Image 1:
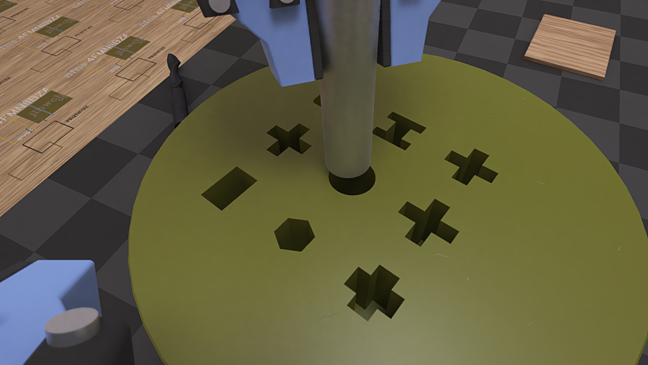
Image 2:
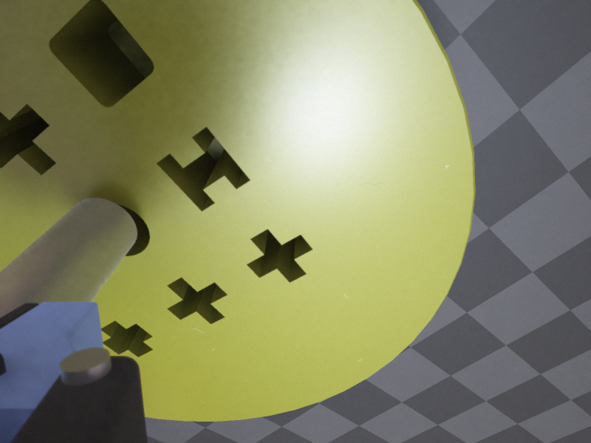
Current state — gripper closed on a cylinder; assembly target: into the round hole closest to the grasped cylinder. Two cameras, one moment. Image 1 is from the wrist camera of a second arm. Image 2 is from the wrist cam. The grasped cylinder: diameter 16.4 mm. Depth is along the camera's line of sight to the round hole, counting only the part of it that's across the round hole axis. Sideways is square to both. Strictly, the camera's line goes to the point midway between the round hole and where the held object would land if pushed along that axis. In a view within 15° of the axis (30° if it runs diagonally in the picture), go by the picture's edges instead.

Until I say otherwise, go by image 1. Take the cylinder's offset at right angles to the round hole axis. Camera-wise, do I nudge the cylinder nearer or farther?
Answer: nearer
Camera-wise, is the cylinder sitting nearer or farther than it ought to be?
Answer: farther
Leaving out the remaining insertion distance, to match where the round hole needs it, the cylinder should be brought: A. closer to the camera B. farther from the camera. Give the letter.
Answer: A
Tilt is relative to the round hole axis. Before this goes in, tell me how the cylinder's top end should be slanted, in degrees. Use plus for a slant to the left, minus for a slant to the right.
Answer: -2°
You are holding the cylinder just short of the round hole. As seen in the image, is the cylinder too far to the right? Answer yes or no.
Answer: No
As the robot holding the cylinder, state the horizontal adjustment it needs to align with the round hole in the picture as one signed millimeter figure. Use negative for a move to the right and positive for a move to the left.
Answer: -2 mm
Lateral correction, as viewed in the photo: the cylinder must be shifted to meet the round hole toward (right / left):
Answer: Right
